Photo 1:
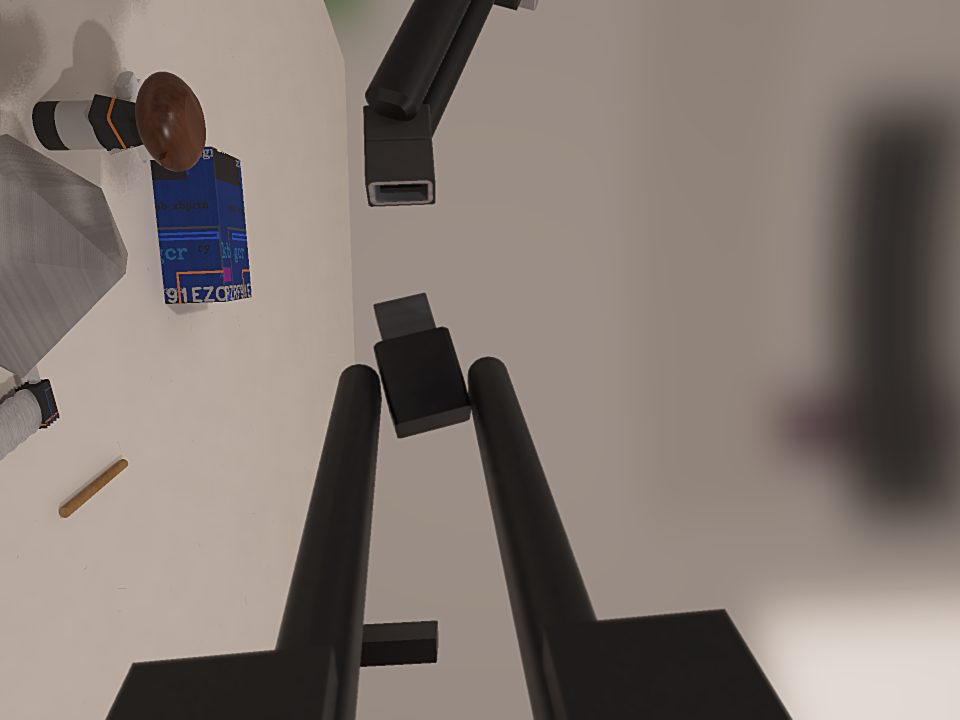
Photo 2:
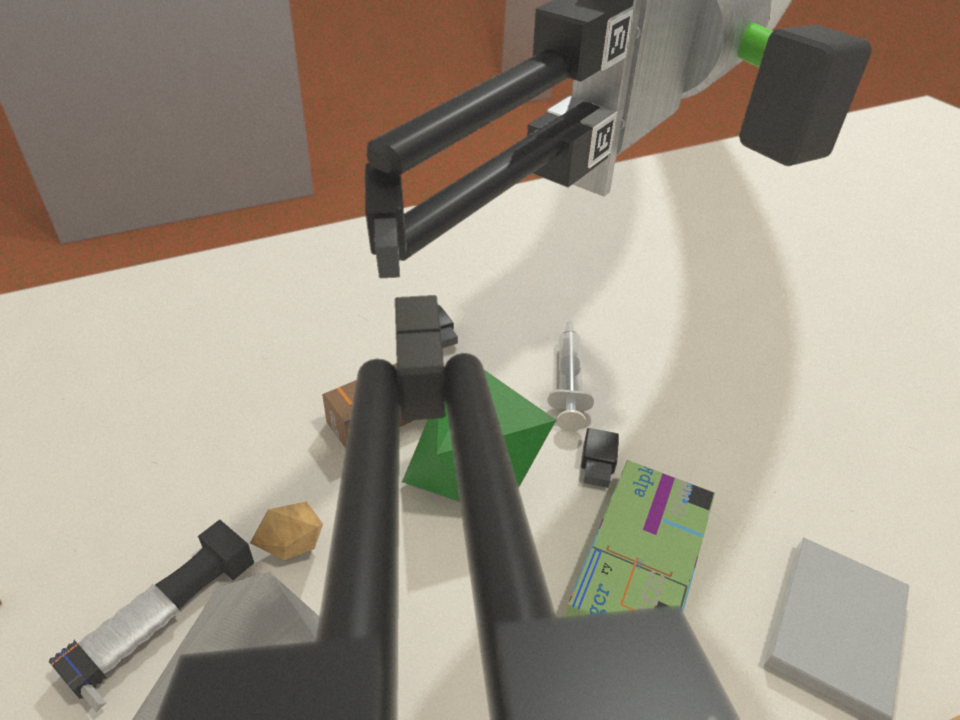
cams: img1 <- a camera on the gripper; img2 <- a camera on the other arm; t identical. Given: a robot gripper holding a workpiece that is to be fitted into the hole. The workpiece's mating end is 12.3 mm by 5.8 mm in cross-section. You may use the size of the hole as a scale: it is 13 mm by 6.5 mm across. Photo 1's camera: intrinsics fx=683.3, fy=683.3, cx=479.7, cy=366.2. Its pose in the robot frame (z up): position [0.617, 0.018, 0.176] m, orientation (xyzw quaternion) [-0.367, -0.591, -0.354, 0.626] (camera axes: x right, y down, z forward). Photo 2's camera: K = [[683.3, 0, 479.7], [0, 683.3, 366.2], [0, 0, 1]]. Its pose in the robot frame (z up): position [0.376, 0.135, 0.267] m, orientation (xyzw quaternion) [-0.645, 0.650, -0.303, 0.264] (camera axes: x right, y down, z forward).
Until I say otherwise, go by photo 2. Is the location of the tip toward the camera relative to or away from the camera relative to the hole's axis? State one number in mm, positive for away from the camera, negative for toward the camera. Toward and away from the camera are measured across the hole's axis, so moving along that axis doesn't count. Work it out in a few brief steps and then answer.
Photo 2: tip at [388, 263], hole at [417, 322]
Photo 1: tip at [400, 303], hole at [401, 192]
Let g be the gap along the axis, d the offset away from photo 2's camera, and s the offset to the right in photo 2
s ≈ -6.7 mm
In photo 2 it looks 16.1 mm out along the axis: 0.66 g - 0.75 d - 0.02 s = 16.1
In photo 1 it looks -1.5 mm across the axis (right is positive): -1.0 d - 0.05 s = -1.5
Solving: g = 26.3 mm, d = 1.8 mm
Answer: 1.8
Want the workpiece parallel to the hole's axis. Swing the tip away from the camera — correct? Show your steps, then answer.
Tip at [388, 263]
30 mm back along its center line: [384, 185]
If it were straight, that would be at [386, 202]
The difference has a component of 18.3 px toward the camera
At about 3.05 px/mm, that's 18.3 / 3.05 = 6.0 mm
Its back end leans asin(6.0 / 30) = 12° that way, so its tip points away from the camera
Answer: No
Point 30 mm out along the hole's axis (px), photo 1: [406, 302]
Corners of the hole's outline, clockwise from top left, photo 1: [372, 185], [428, 182], [428, 200], [374, 202]
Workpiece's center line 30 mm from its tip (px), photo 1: [433, 422]
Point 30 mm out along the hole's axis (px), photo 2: [412, 248]
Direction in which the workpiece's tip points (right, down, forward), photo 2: [0.11, 0.83, -0.55]
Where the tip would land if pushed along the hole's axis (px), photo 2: [389, 329]
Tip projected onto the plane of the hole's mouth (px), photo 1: [395, 210]
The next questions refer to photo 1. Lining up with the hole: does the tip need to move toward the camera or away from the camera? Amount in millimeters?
Toward, 6.8 mm
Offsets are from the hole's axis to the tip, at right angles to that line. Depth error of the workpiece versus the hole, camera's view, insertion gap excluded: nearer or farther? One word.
farther
